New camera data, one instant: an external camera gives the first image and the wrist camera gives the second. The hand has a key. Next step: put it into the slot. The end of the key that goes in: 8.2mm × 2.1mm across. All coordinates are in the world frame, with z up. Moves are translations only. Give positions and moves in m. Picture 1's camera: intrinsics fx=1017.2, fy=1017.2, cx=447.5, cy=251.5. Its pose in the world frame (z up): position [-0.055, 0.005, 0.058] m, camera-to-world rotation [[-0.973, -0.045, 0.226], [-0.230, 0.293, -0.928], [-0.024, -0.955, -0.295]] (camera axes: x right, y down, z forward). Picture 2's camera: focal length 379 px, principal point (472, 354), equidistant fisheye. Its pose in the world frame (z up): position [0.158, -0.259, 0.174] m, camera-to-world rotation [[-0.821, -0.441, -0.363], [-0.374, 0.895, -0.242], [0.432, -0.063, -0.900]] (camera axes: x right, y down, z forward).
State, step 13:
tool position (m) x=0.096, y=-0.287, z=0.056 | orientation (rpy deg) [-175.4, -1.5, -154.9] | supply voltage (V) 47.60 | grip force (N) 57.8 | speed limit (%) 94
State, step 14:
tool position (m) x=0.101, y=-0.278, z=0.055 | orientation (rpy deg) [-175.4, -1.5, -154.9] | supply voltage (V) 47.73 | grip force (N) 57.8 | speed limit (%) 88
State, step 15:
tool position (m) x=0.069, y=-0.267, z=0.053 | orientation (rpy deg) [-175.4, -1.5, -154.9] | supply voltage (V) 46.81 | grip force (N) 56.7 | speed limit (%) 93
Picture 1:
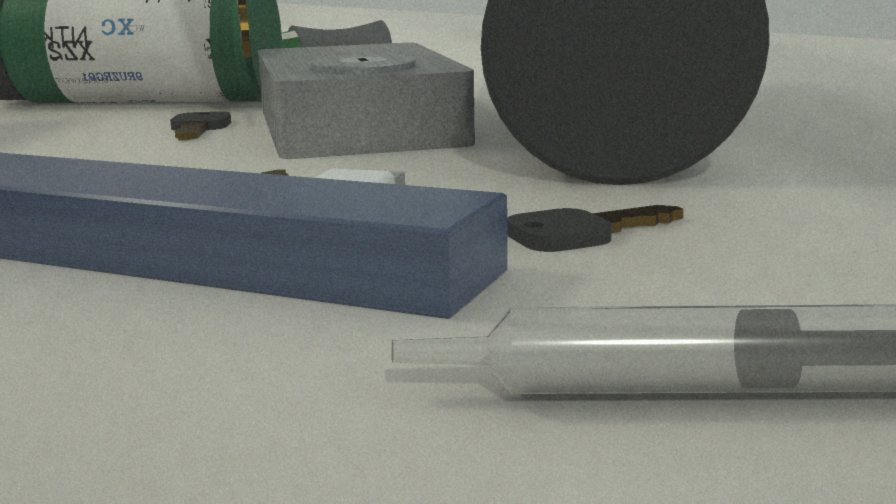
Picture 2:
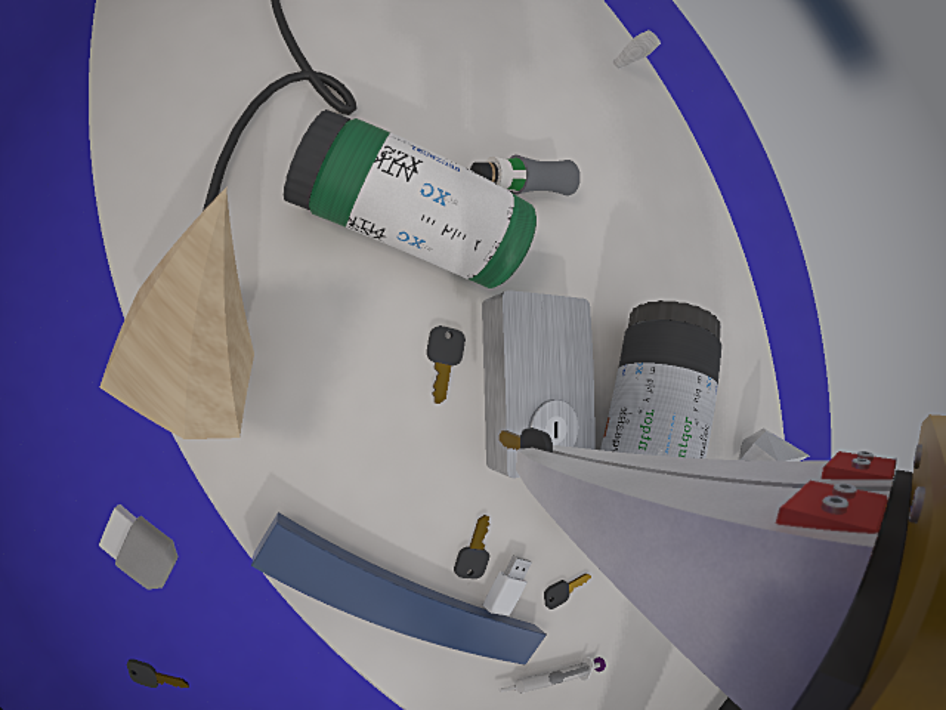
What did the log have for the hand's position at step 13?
x=0.096, y=-0.287, z=0.056
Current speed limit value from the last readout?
93%
